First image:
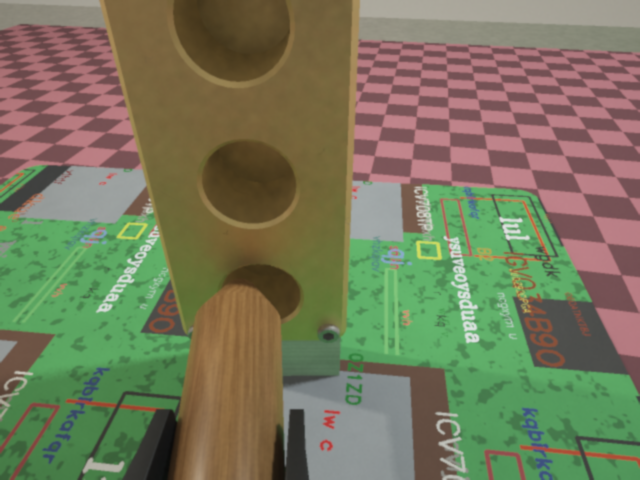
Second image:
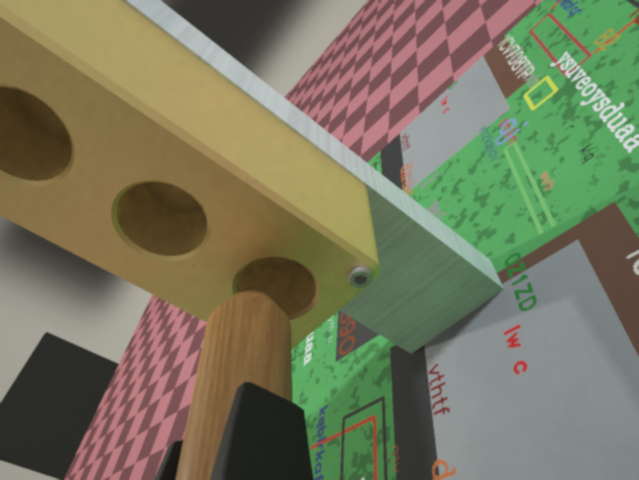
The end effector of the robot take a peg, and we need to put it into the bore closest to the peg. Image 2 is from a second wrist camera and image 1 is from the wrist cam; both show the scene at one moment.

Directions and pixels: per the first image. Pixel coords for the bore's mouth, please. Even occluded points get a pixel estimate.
(260, 297)
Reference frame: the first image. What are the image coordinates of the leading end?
(240, 289)
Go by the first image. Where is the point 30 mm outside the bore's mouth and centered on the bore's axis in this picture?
(247, 385)
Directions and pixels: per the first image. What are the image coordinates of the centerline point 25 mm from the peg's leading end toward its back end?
(235, 361)
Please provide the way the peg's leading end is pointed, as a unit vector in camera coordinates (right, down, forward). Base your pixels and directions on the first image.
[-0.09, -0.60, 0.80]
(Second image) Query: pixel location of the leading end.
(251, 297)
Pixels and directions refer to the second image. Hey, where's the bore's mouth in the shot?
(276, 290)
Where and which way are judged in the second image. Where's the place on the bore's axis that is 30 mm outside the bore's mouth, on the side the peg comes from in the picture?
(266, 378)
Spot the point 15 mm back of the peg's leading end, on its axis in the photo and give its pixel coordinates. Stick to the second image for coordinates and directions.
(248, 335)
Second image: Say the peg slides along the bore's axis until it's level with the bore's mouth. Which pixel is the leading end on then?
(252, 293)
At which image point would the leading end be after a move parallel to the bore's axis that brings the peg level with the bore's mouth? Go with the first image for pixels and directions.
(241, 285)
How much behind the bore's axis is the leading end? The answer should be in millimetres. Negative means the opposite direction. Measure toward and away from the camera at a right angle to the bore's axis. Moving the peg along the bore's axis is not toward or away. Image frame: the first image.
-3
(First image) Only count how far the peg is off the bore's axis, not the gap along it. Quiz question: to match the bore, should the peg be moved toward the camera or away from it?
Away from it
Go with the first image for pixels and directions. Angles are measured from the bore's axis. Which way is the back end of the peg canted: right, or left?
It's canted right.
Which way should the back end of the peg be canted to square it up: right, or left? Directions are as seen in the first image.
It should be canted left.
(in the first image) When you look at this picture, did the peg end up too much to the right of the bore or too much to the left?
left
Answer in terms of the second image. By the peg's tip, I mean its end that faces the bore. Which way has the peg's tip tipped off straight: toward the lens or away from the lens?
Away from the lens, by 4°.
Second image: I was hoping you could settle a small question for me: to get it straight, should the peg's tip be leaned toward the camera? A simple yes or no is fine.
Yes
